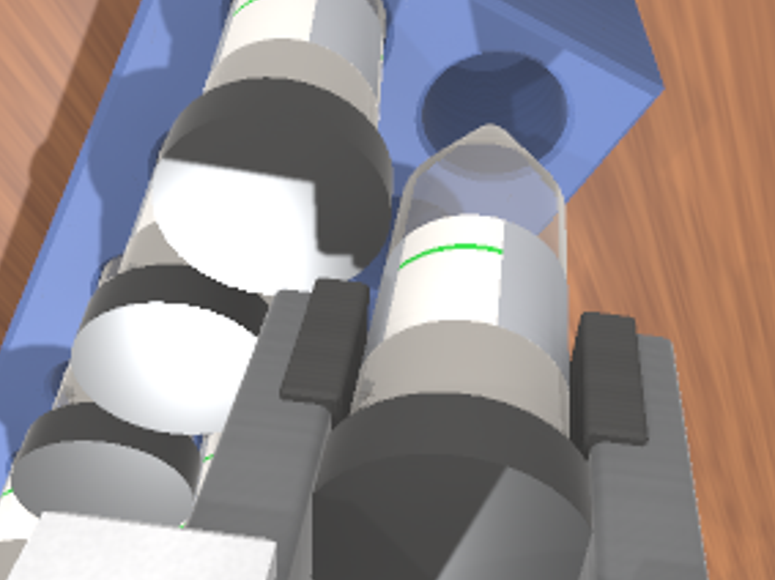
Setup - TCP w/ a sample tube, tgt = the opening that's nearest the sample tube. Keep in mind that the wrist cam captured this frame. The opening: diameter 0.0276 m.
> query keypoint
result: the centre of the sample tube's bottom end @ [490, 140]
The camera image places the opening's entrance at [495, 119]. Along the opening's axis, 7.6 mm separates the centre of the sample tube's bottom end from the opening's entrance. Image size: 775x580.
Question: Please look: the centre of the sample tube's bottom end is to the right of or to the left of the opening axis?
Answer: left
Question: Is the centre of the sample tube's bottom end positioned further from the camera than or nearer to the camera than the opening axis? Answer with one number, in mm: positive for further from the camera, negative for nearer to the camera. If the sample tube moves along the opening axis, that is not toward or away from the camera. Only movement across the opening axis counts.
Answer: -1
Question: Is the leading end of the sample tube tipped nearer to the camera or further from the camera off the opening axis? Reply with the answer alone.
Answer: further
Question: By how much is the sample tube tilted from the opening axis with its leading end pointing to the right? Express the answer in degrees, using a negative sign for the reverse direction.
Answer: 5
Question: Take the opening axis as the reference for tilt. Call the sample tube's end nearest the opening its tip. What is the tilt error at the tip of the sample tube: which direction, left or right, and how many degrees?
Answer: Right, 5°
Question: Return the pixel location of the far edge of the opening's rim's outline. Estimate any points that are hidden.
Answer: [500, 177]
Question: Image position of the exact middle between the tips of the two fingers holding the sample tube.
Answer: [465, 369]
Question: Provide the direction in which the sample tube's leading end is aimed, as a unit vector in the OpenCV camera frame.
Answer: [0.09, -0.58, 0.81]
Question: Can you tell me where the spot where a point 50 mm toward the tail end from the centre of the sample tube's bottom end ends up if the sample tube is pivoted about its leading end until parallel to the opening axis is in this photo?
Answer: [507, 349]
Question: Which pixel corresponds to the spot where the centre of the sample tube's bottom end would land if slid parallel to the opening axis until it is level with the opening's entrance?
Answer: [488, 117]
